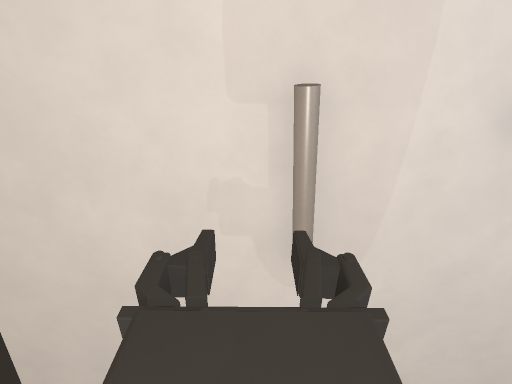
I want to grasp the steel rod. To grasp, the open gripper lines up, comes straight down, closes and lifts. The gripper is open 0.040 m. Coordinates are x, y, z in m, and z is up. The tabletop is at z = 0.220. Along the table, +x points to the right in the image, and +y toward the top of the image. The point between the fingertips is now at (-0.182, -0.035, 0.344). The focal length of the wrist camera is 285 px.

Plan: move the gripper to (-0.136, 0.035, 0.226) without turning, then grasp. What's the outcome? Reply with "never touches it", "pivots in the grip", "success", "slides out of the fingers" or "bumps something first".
pivots in the grip

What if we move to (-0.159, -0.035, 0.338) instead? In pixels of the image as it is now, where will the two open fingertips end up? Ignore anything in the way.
(260, 237) and (333, 238)

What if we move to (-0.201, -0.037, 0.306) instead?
(194, 210) and (256, 211)

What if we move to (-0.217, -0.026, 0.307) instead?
(165, 197) and (229, 197)

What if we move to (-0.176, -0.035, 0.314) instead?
(232, 214) and (296, 215)
